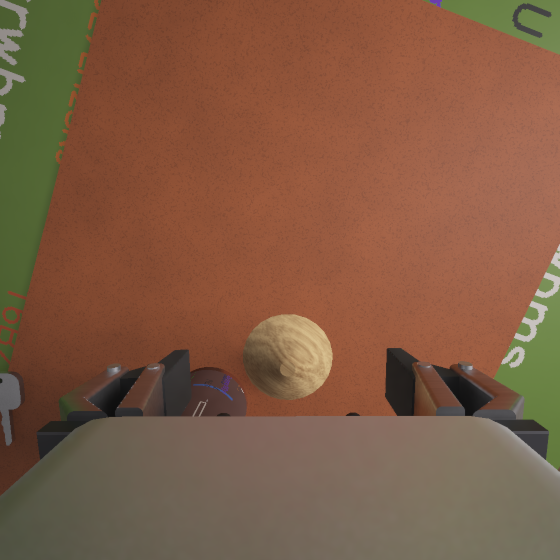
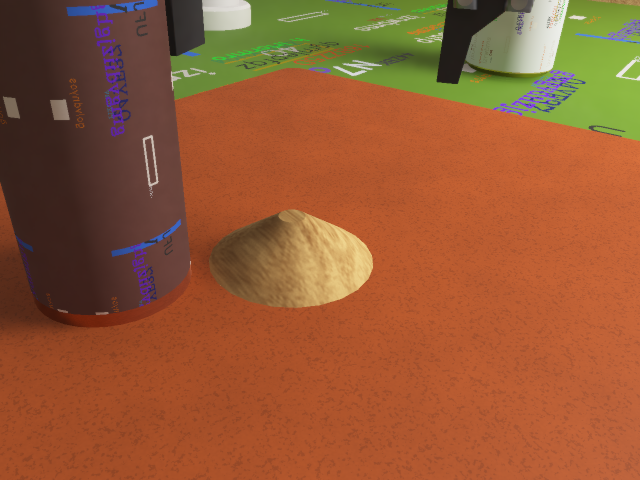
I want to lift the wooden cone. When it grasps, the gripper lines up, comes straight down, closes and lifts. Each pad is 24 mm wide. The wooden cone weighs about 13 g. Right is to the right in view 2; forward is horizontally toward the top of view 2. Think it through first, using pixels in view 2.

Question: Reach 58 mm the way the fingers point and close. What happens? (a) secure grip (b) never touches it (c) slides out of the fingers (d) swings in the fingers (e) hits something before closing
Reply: Open fingertips: (203, 191) and (417, 224)
Their height above the table: 12 mm
Way in: clear.
The fingers overlap it by 4 mm from their tips.
They meet a corner or a slope.
That's too steep for friction to hold.
Answer: c
